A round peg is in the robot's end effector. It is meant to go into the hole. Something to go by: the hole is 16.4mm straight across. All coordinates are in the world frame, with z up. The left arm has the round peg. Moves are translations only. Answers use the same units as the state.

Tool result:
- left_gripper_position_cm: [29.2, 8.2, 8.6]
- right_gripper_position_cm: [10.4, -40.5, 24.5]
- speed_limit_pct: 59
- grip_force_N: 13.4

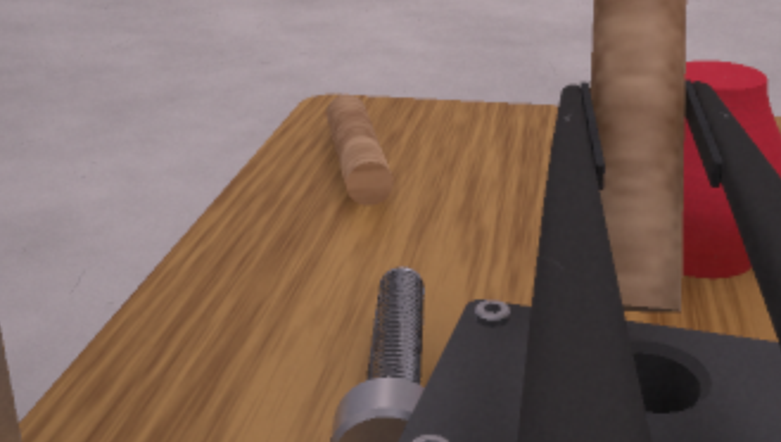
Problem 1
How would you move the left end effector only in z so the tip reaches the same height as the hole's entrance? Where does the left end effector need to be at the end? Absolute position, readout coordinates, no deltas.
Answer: [29.2, 8.2, 7.5]

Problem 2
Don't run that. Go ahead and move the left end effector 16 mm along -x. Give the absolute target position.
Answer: [27.6, 8.2, 8.6]
